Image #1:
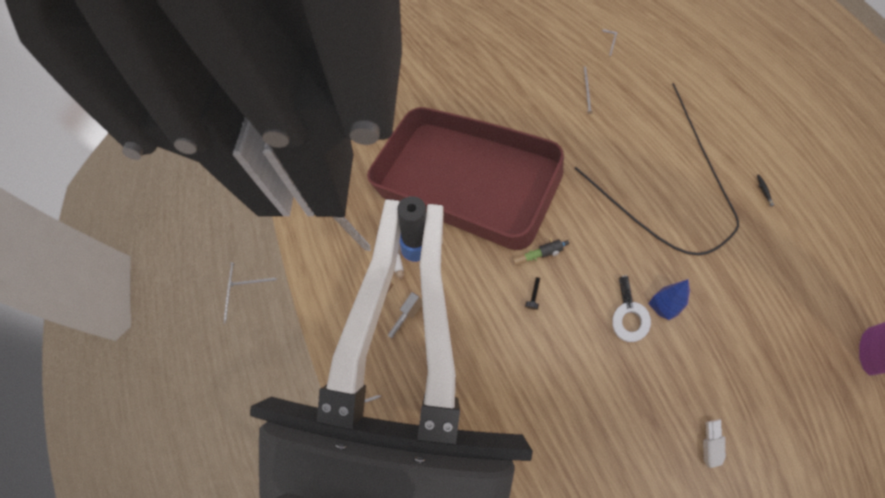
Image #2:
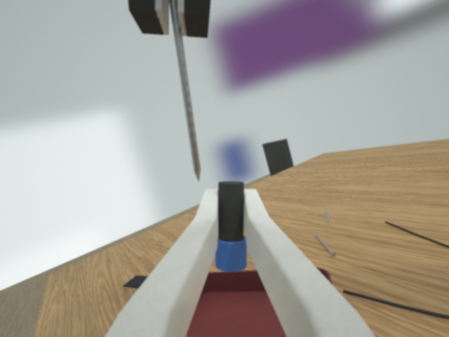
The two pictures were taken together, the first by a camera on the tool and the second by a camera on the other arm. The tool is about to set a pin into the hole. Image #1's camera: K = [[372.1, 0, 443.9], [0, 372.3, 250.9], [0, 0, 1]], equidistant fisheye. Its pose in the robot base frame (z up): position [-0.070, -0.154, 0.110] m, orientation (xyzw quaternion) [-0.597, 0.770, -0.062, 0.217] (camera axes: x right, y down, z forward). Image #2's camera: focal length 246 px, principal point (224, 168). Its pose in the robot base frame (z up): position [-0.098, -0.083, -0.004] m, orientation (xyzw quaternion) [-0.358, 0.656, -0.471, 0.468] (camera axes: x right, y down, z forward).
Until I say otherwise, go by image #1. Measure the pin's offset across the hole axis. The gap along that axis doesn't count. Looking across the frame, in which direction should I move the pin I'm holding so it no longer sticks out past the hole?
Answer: To the right.
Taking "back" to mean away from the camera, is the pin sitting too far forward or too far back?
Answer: too far forward
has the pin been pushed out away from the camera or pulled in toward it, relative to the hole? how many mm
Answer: pulled in toward the camera, 17 mm
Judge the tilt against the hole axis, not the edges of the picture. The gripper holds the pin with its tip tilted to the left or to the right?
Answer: The tip is tilted to the right.
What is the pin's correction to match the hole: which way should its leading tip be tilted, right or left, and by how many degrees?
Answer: Left, 9 degrees
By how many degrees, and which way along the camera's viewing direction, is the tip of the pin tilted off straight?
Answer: 5° away from the camera
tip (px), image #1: (369, 250)
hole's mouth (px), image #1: (411, 207)
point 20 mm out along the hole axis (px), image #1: (408, 181)
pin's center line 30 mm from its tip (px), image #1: (344, 223)
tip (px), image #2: (198, 181)
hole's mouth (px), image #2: (231, 181)
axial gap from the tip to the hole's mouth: 2 mm
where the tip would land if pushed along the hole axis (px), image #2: (198, 186)
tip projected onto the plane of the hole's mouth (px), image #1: (370, 252)
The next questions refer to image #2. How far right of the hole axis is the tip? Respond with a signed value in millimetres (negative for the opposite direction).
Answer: -14
